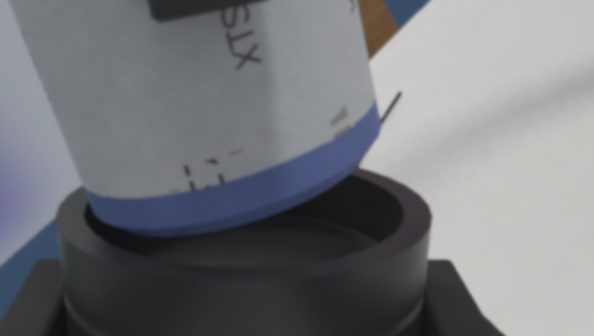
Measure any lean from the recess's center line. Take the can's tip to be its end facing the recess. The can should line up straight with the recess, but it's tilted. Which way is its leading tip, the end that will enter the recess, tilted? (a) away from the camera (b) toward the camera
a

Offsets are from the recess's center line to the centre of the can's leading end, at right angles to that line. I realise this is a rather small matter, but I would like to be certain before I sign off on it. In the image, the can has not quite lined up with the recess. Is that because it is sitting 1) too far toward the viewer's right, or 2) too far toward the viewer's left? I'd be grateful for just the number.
2

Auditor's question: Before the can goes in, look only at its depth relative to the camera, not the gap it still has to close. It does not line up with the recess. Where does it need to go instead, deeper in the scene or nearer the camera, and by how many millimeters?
Deeper in the scene, 4.1 mm

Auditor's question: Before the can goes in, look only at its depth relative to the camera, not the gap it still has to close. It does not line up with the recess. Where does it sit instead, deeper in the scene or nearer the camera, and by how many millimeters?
Nearer the camera, 4.1 mm

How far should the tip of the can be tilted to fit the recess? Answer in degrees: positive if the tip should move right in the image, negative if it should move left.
-16°

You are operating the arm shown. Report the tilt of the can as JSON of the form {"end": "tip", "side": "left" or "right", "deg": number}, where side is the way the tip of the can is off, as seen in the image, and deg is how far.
{"end": "tip", "side": "right", "deg": 16}

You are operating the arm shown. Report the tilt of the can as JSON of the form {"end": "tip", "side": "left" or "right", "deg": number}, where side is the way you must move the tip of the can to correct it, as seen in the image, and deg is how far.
{"end": "tip", "side": "left", "deg": 16}
